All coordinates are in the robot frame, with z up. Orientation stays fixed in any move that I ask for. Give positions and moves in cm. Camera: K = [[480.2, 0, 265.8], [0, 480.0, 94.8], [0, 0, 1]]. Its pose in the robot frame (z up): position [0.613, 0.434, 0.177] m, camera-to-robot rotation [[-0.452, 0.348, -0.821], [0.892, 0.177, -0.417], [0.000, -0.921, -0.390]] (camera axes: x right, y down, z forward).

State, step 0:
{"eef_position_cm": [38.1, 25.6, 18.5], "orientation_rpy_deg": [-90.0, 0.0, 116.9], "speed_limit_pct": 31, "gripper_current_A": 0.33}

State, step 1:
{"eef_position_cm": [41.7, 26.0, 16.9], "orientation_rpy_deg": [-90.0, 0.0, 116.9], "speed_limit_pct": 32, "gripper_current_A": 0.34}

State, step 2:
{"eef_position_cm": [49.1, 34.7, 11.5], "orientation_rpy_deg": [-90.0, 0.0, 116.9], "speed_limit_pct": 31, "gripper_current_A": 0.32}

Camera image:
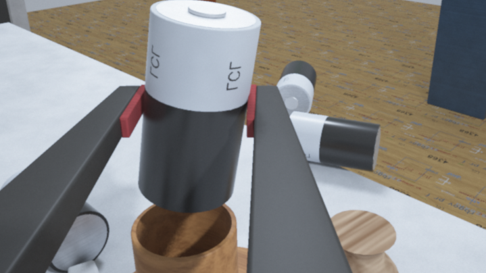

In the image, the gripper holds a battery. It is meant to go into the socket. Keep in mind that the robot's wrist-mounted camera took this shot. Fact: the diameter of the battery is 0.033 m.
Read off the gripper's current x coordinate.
49.1 cm

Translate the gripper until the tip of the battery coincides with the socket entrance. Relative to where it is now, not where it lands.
[0.2, -0.1, -1.6]

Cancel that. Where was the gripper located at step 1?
[41.7, 26.0, 16.9]
